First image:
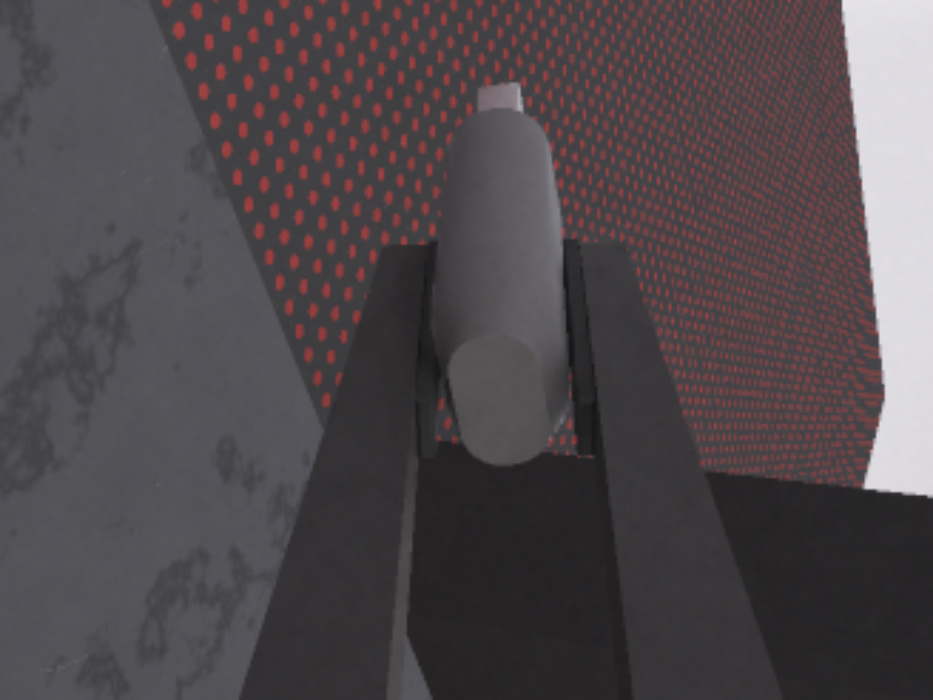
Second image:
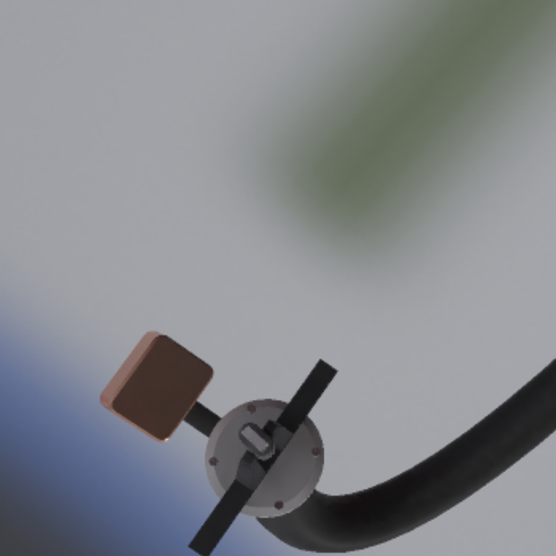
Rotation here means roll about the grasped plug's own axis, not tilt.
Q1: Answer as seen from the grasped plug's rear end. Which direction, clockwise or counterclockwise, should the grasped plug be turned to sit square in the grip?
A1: Clockwise
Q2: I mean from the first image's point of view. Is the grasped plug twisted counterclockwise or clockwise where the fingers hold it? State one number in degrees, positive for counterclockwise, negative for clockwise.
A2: 9
